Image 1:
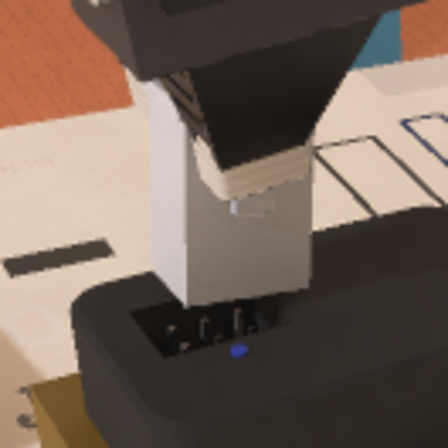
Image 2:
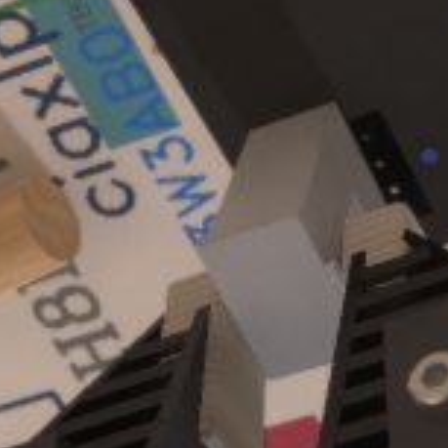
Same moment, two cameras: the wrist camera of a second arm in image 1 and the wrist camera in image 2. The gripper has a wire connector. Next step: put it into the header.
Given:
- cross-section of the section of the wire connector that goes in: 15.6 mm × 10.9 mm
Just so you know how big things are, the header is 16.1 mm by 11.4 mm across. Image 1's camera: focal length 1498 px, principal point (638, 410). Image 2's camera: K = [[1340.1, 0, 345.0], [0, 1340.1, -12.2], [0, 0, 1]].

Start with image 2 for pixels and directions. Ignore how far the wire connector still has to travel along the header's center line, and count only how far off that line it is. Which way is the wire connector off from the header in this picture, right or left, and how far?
Left, 5.0 mm
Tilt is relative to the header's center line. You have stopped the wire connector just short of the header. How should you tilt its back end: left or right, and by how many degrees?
Right, 6°
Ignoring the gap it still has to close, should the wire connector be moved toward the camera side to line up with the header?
No
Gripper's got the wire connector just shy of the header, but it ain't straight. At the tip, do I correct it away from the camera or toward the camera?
Toward
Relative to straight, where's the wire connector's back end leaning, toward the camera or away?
It's leaning toward the camera.
